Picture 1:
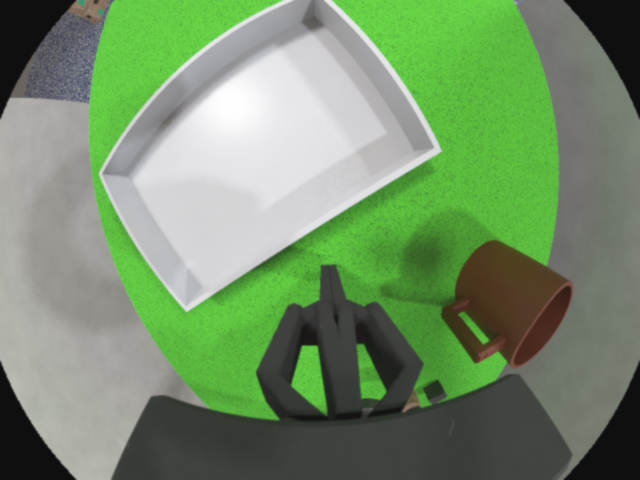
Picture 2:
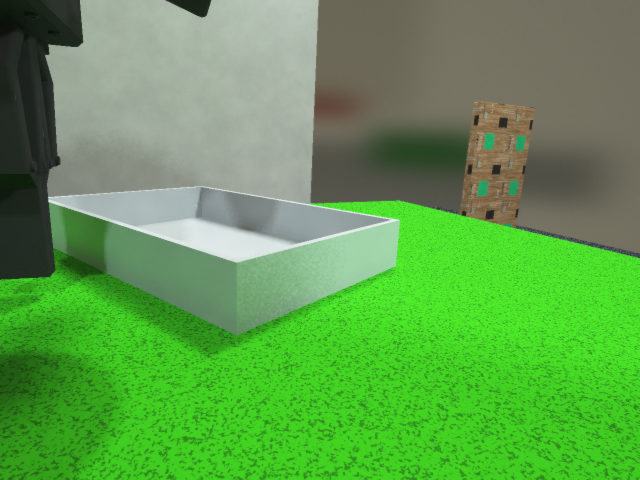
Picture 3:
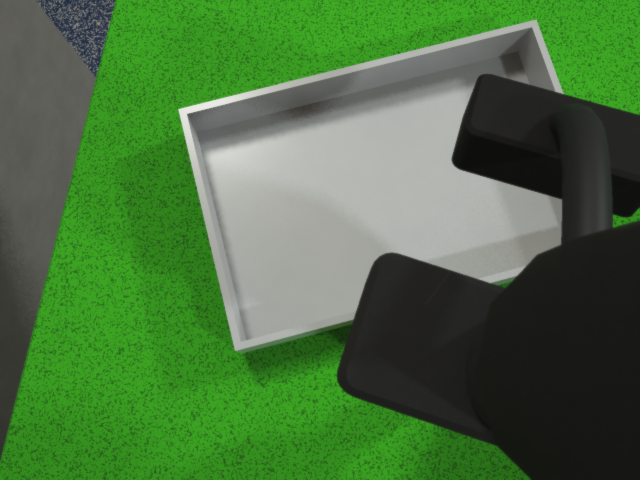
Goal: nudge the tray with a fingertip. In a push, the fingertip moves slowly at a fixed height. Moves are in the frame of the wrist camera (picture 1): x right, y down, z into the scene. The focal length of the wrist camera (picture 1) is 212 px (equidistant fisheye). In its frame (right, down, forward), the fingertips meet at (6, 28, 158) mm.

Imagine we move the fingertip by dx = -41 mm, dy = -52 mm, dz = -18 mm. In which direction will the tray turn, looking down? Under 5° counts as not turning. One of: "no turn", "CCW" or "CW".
no turn
